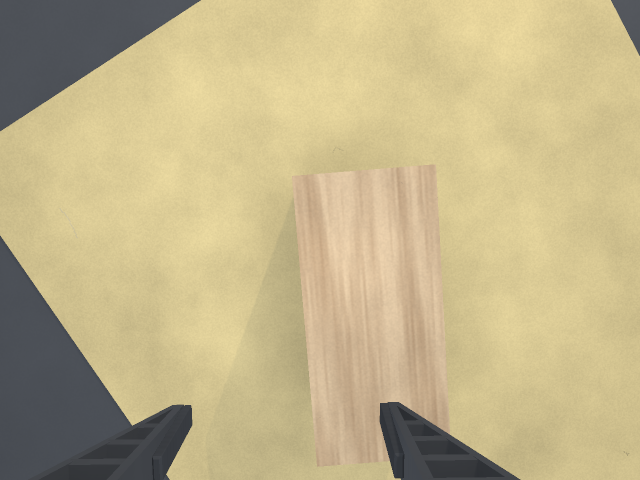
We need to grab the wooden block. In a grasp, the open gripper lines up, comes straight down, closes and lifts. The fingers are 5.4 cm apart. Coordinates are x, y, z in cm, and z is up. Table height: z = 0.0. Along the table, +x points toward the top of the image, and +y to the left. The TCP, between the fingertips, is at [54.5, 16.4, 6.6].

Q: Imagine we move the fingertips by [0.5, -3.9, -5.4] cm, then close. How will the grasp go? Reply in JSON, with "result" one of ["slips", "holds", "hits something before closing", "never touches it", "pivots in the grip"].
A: {"result": "hits something before closing"}

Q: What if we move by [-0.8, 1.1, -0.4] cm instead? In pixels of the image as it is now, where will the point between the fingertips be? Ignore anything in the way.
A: [249, 432]

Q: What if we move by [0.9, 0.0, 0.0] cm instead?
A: [285, 384]

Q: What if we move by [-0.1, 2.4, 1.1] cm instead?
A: [192, 435]
